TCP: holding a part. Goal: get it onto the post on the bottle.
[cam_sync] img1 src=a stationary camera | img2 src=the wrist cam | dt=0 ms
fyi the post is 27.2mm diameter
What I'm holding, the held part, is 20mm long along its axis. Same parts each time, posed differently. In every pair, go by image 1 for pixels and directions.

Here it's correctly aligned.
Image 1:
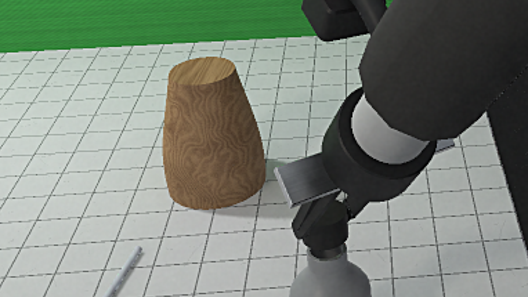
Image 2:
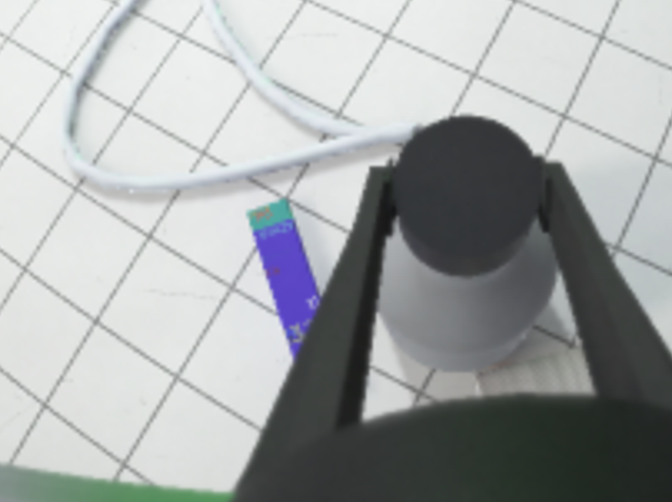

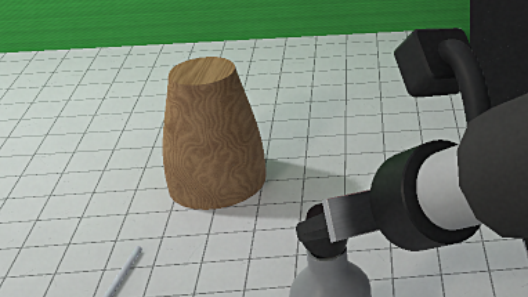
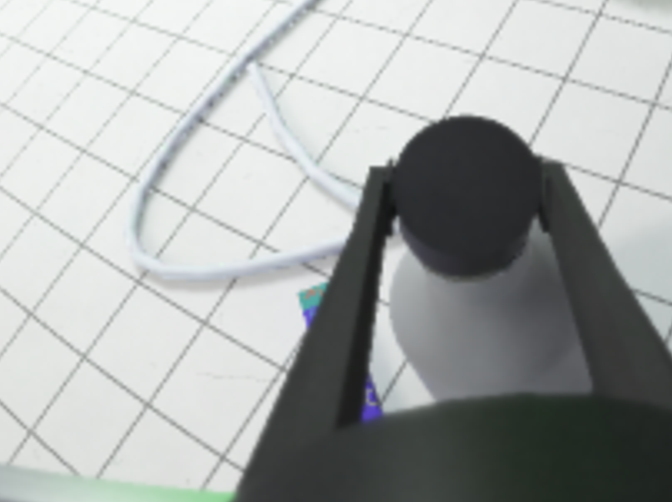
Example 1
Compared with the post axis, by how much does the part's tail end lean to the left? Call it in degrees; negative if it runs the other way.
-15
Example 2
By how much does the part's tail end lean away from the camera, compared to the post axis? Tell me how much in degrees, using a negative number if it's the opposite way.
-9
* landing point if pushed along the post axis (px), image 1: [324, 246]
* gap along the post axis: 5.3 mm

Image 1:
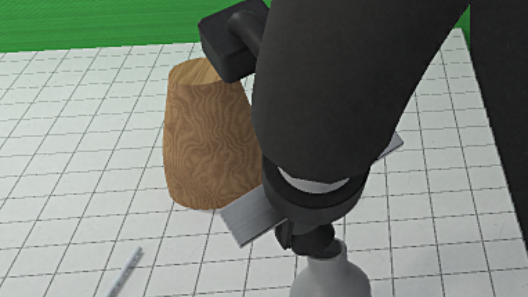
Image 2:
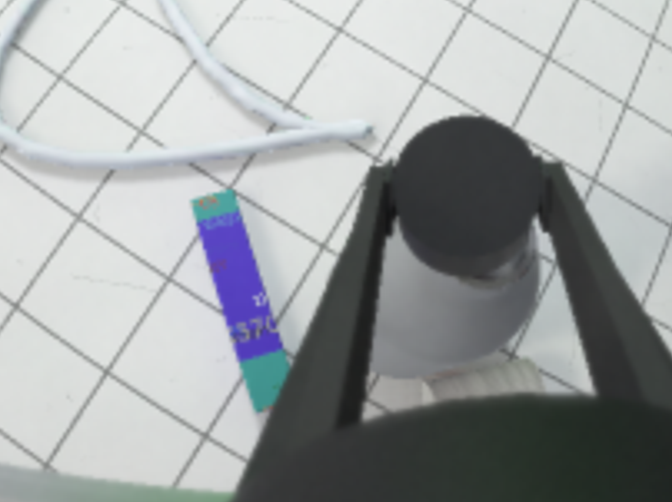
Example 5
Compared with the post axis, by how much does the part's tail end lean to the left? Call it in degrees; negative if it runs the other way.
14
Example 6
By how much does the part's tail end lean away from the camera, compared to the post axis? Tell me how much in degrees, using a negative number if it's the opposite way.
-6
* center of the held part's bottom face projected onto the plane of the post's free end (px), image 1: [313, 250]
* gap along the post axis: 9.7 mm

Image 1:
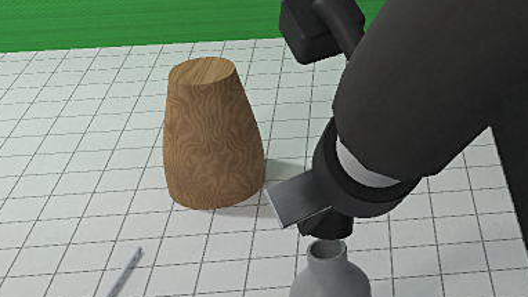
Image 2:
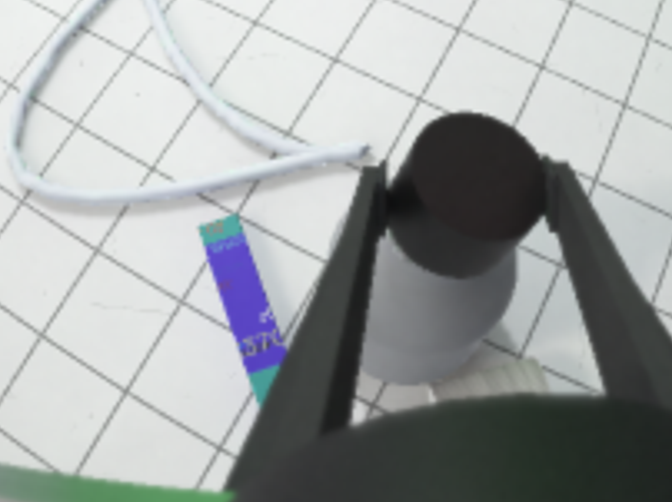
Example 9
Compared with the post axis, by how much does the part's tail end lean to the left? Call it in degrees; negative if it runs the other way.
-9
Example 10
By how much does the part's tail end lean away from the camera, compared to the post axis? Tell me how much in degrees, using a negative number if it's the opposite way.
11
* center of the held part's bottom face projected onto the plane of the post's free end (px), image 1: [331, 252]
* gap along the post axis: 18.3 mm

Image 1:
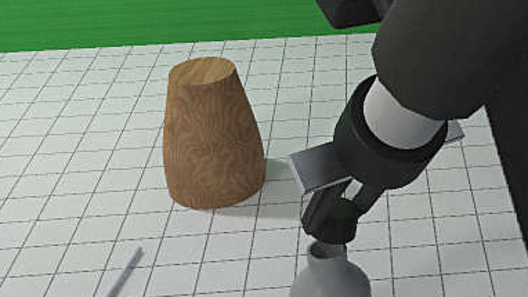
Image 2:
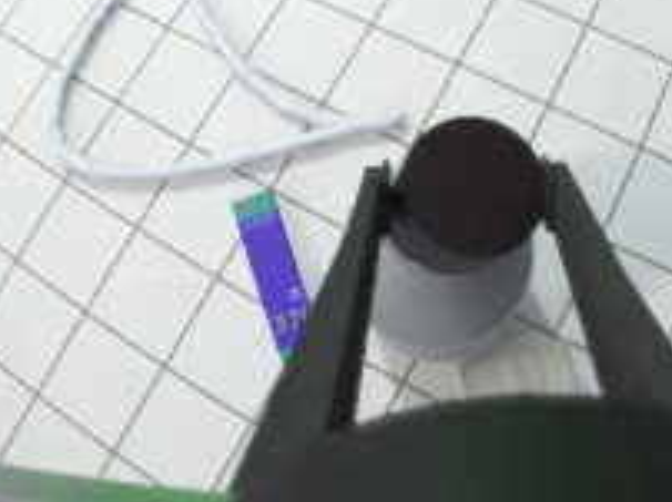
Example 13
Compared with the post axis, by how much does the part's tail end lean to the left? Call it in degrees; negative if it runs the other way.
-12
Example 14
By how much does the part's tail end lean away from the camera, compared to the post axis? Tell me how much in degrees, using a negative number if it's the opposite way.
6
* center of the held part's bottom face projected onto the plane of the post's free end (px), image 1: [333, 246]
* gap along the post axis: 10.7 mm
